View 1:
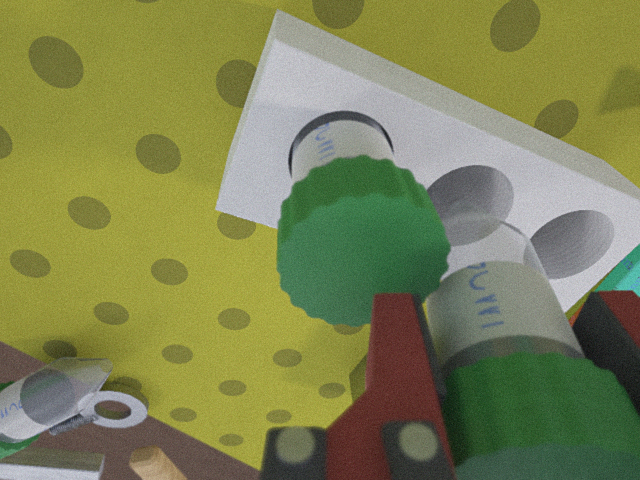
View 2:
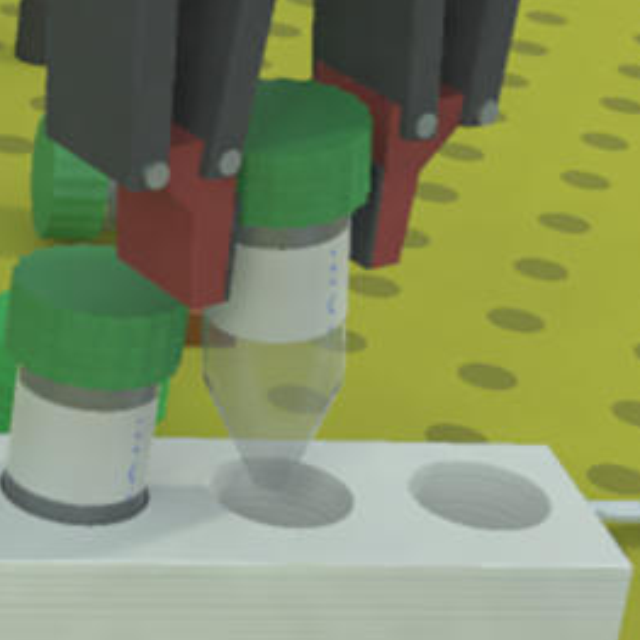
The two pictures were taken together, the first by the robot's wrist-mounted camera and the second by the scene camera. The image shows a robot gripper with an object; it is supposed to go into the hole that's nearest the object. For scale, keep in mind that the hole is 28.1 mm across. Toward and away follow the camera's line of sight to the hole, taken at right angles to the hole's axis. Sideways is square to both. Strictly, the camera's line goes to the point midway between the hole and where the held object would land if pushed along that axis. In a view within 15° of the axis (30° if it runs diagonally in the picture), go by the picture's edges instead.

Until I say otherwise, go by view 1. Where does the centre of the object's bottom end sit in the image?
(461, 209)

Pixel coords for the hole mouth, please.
(465, 208)

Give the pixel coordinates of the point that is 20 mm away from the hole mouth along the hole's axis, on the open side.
(490, 251)

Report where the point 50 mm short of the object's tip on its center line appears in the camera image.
(502, 353)

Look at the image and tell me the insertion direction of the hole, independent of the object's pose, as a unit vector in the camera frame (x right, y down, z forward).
[-0.06, -0.61, 0.79]

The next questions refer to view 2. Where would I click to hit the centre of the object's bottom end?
(270, 480)

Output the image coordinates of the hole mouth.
(280, 491)

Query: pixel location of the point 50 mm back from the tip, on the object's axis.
(276, 247)

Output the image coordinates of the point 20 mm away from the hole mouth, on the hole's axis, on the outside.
(296, 397)

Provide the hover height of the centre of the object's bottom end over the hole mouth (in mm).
2.3 mm

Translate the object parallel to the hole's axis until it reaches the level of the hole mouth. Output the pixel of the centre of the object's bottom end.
(268, 491)

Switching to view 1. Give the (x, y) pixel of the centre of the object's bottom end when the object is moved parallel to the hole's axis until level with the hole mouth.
(458, 205)

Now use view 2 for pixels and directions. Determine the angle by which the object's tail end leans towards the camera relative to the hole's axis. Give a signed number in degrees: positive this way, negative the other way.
6.4

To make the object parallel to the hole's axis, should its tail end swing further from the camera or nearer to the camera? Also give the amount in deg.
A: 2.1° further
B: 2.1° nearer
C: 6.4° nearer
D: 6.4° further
D

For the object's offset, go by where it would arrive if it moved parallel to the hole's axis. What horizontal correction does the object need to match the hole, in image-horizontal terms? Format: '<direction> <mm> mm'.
right 2.3 mm

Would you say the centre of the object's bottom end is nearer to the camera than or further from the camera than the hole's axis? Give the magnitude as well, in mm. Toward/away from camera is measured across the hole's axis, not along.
Nearer, 0.6 mm

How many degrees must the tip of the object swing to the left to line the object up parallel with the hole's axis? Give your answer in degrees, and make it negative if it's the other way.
6.4

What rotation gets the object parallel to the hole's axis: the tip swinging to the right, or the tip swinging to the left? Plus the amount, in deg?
Left, 6.4°

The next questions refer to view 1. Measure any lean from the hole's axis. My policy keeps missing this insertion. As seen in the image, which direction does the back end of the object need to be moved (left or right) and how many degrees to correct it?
Right, 7.7 degrees

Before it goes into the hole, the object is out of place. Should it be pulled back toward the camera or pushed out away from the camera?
Pushed out
